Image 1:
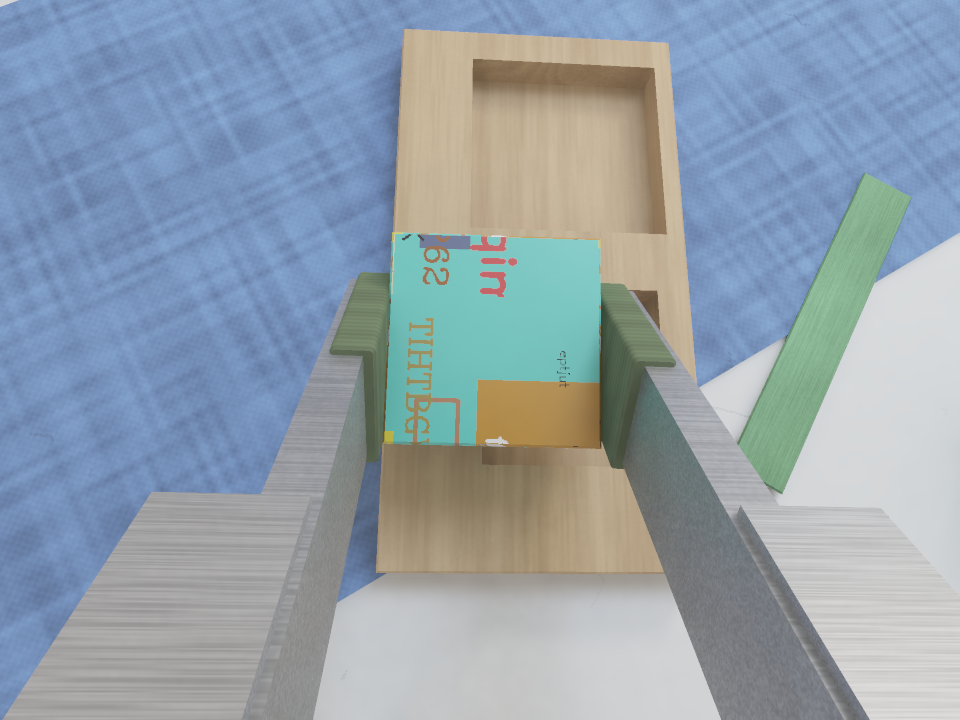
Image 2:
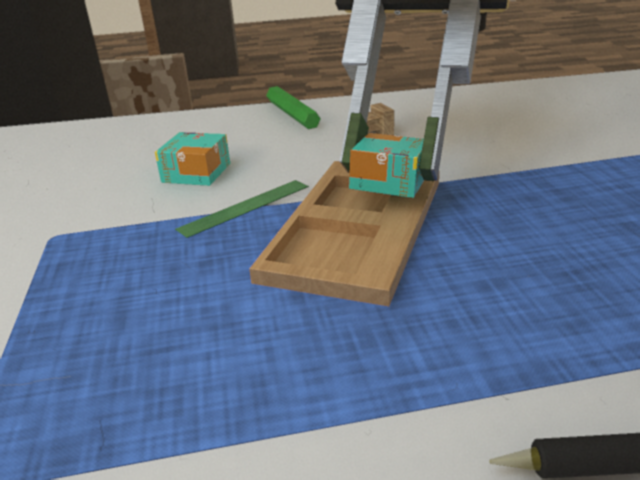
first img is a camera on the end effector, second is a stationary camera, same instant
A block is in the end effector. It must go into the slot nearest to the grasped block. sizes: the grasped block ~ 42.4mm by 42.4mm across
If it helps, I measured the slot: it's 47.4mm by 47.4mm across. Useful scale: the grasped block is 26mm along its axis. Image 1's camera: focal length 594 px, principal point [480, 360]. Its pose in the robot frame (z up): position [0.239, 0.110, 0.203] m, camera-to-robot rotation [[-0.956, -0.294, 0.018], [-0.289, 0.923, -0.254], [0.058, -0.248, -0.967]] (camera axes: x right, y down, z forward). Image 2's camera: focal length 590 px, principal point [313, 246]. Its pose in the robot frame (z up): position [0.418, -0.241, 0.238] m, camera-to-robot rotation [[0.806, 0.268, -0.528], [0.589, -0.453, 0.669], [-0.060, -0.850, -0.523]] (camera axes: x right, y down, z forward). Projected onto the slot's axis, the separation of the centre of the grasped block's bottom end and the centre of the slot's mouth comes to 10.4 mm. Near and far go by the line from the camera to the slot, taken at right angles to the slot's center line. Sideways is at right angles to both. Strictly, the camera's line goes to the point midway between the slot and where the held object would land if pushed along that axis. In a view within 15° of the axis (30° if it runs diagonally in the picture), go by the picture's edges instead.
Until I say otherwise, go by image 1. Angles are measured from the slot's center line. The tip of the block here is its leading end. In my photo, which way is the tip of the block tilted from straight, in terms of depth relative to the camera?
Away from the camera
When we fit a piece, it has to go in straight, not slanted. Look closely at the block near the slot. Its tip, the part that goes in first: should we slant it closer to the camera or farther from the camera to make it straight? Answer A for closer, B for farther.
A
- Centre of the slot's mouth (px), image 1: [573, 373]
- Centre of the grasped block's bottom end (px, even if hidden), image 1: [489, 357]
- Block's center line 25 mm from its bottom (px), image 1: [494, 339]
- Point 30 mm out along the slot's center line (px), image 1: [603, 341]
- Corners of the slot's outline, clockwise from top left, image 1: [483, 285], [657, 290], [669, 467], [482, 464]
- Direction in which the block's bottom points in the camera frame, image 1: [-0.02, 0.14, 0.99]
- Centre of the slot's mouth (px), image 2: [356, 192]
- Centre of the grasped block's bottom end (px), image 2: [388, 182]
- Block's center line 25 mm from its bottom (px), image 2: [391, 146]
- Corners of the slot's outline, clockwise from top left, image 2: [334, 175], [398, 181], [381, 212], [313, 204]
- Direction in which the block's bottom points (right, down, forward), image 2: [-0.01, 0.89, 0.45]
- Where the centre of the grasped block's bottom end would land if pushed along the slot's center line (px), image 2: [388, 196]
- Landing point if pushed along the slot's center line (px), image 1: [486, 367]
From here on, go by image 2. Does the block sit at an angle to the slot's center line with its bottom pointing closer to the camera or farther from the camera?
Closer
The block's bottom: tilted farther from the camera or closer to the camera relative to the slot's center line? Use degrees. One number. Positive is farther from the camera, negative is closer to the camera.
-5
